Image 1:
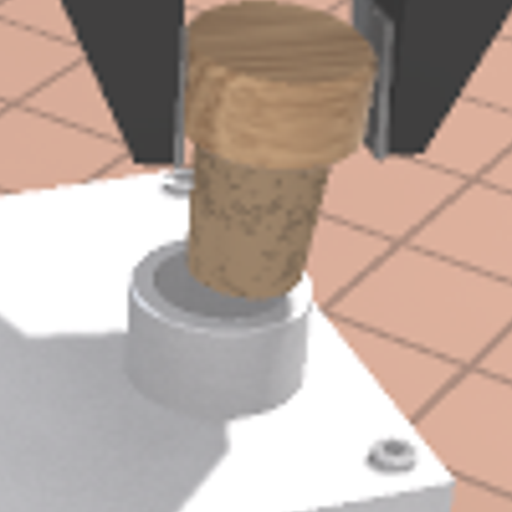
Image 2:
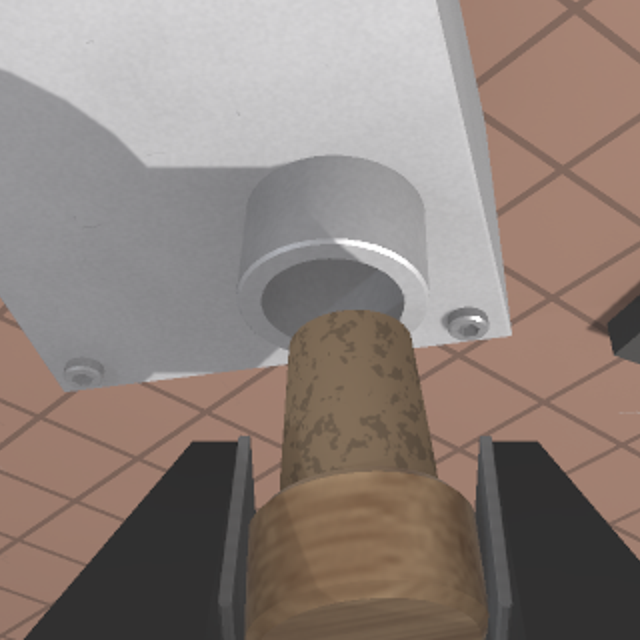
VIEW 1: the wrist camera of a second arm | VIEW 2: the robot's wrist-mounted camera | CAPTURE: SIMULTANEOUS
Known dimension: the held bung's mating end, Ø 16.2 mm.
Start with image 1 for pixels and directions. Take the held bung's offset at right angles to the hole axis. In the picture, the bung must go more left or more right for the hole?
More left
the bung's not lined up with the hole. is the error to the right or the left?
to the right
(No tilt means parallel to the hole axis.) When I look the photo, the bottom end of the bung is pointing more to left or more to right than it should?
left
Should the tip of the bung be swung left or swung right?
It should be swung right.
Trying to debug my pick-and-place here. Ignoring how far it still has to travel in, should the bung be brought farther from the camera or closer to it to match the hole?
Farther
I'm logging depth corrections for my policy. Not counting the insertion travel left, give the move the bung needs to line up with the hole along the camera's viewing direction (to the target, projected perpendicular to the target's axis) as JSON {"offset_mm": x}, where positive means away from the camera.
{"offset_mm": 2}
